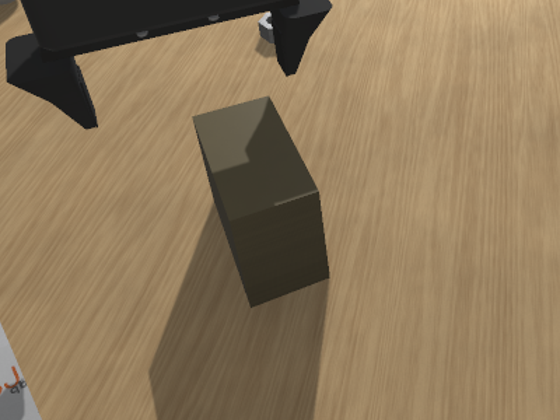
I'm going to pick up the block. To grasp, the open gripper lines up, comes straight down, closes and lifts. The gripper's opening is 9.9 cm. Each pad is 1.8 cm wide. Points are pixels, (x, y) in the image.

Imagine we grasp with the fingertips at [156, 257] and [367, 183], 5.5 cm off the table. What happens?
It's held firmly, and lifts cleanly.
